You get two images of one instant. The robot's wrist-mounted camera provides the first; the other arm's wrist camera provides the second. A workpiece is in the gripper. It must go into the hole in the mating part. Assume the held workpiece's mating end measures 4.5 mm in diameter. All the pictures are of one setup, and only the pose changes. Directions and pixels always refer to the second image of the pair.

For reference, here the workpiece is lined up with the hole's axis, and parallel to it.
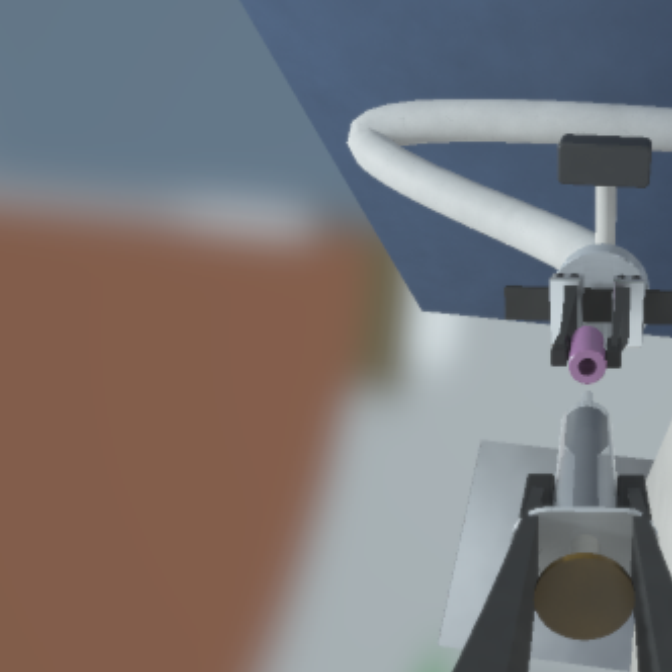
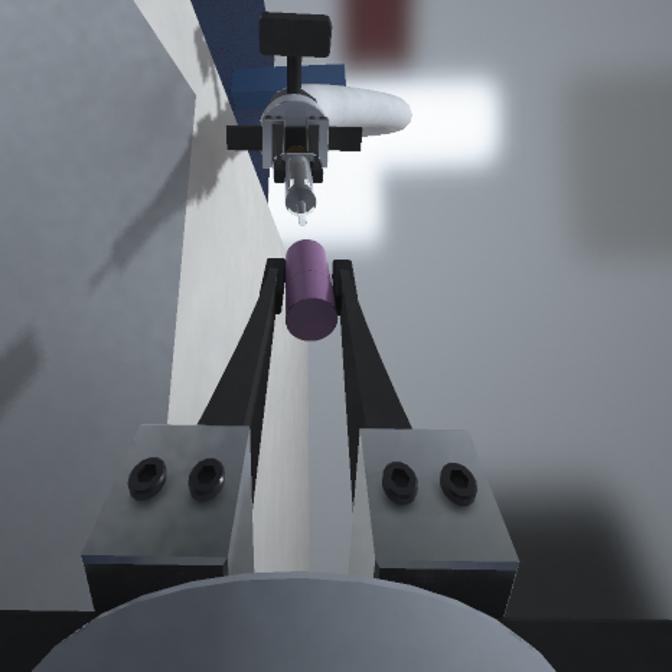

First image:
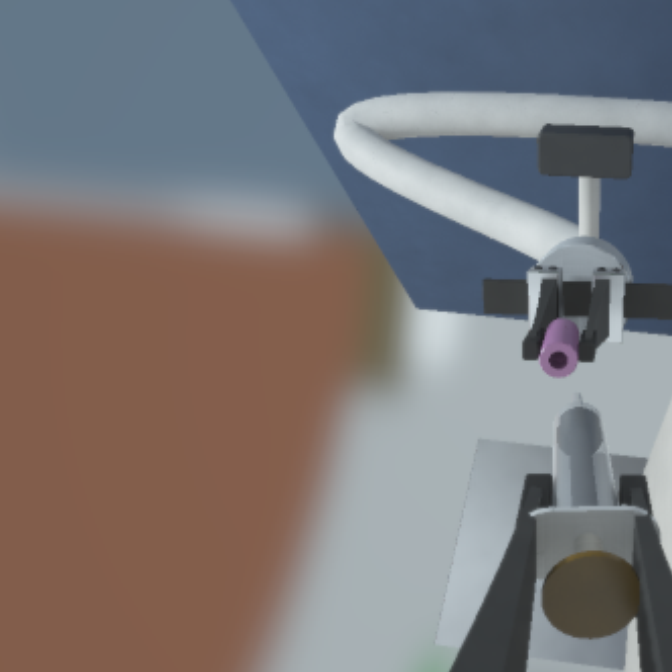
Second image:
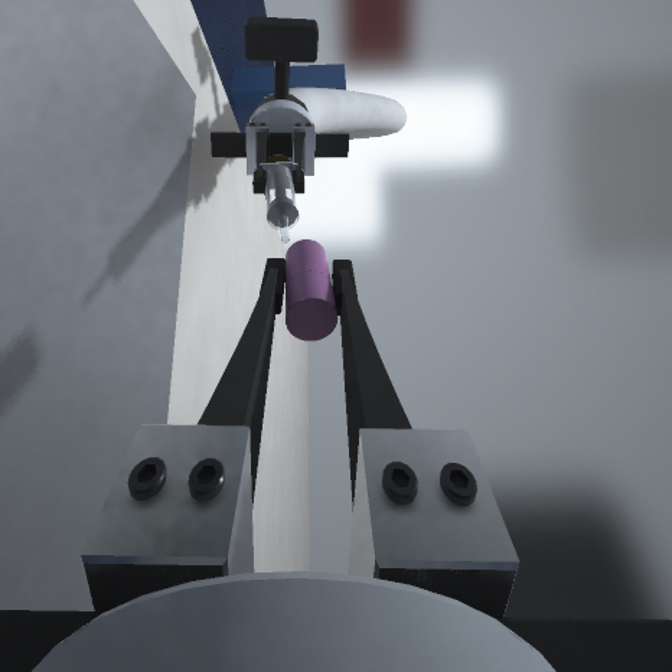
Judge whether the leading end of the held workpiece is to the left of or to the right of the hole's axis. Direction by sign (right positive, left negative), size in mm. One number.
-7.8
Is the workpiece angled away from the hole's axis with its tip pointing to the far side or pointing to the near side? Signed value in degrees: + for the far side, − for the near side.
1
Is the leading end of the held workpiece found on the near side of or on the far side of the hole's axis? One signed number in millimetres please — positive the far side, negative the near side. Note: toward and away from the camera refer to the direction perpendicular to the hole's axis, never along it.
4.9
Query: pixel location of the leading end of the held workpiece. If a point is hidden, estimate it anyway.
[285, 239]
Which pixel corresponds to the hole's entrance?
[305, 256]
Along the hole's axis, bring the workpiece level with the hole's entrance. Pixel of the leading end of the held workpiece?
[285, 269]
